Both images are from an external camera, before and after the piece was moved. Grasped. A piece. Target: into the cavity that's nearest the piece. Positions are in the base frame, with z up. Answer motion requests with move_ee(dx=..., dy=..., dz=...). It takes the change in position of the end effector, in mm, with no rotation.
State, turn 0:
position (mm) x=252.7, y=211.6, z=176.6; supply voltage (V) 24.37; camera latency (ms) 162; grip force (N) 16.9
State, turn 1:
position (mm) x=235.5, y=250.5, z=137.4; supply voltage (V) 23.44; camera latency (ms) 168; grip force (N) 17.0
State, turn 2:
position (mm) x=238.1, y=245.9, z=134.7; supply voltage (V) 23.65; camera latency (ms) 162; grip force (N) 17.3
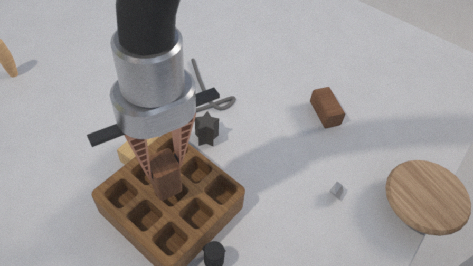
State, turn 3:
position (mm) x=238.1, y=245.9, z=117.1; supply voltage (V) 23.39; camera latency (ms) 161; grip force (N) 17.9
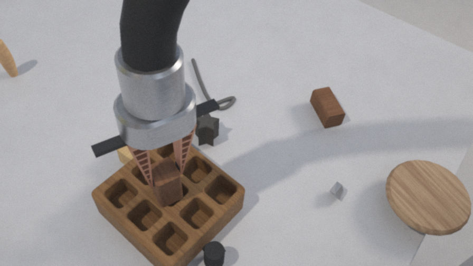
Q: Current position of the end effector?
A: x=238.1, y=245.9, z=117.1

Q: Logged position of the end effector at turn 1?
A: x=235.5, y=250.5, z=137.4
